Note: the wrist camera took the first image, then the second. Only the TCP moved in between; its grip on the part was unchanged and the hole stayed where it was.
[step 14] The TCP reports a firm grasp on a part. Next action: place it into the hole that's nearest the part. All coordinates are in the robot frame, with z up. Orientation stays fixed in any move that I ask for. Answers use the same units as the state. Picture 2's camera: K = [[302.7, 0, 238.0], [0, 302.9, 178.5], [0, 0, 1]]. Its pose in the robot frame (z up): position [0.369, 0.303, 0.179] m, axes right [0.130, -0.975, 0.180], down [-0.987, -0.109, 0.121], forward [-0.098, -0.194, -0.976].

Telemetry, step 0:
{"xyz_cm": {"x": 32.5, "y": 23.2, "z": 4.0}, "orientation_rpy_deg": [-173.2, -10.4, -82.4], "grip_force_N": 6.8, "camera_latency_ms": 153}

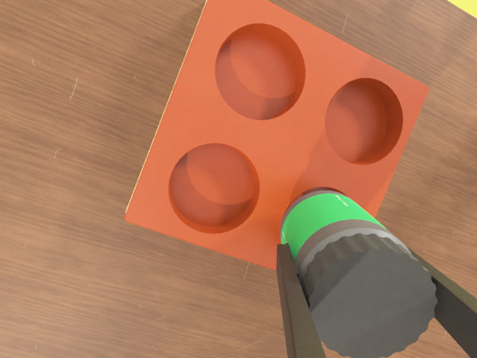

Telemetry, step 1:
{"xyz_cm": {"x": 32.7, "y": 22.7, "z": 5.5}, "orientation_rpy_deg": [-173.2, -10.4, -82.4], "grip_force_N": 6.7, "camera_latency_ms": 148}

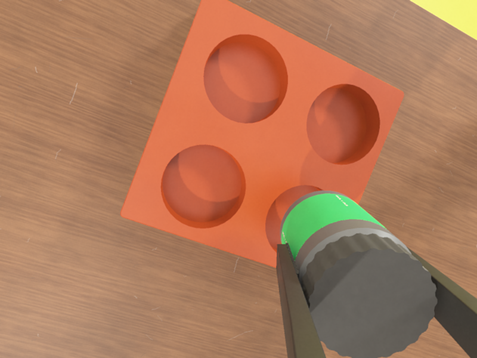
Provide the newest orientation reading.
[-173.2, -10.4, -82.4]
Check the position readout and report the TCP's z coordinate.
5.5
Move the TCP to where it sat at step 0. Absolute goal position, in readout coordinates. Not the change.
{"x": 32.5, "y": 23.2, "z": 4.0}
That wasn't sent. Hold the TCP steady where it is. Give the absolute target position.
{"x": 32.7, "y": 22.7, "z": 5.5}
